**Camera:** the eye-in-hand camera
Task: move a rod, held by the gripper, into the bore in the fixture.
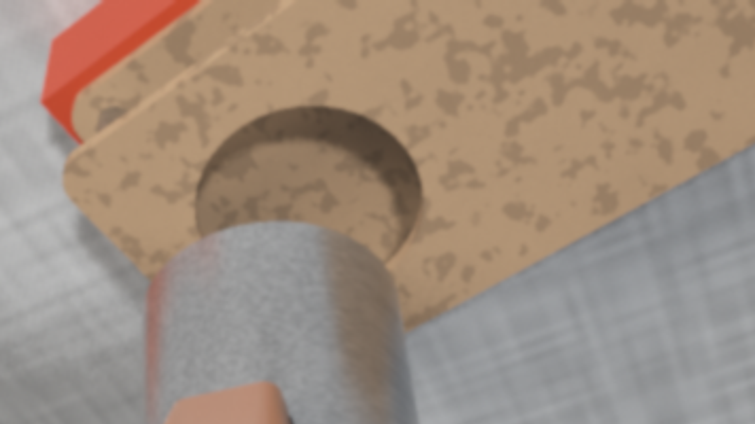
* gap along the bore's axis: 27.9 mm
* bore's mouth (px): x=309, y=211
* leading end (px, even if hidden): x=269, y=306
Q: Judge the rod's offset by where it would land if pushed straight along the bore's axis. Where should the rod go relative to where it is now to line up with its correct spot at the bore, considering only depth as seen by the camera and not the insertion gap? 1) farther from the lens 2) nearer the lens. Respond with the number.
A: 1
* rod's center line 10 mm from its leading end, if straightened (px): x=271, y=364
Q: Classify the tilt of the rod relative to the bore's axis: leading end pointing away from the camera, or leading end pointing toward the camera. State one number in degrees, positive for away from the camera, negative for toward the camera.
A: -8
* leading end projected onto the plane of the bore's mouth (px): x=265, y=169
